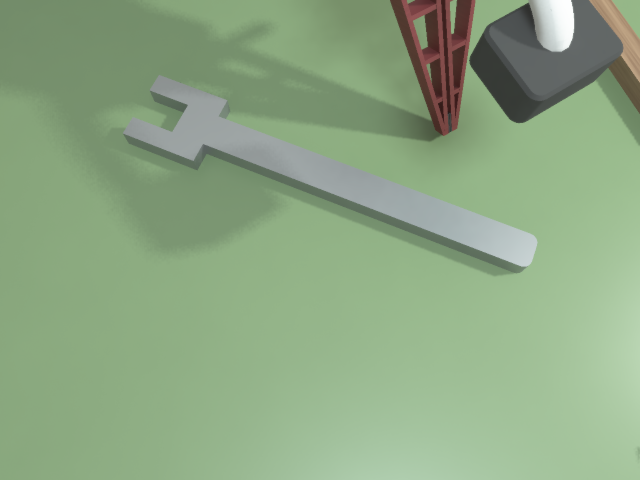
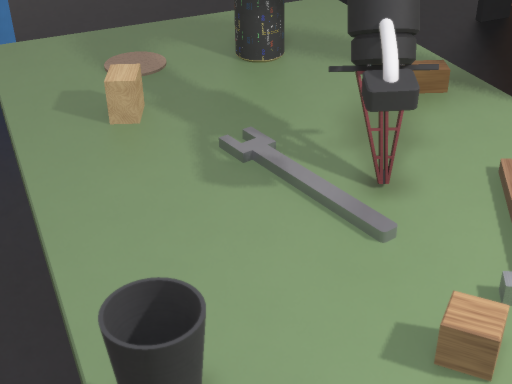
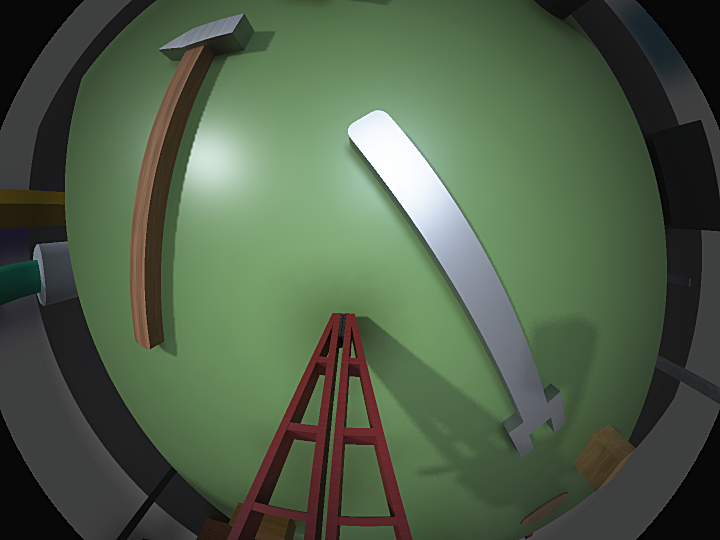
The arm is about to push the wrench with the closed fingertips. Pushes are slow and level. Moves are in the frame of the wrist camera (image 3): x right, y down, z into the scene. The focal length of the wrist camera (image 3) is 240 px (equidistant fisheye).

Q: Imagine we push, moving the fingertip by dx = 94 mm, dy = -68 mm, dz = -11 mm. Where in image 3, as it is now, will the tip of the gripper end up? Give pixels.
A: (522, 188)

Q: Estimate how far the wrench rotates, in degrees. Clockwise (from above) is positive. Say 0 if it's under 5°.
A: 28

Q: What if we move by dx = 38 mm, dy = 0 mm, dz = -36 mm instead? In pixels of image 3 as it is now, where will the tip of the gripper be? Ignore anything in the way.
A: (446, 338)
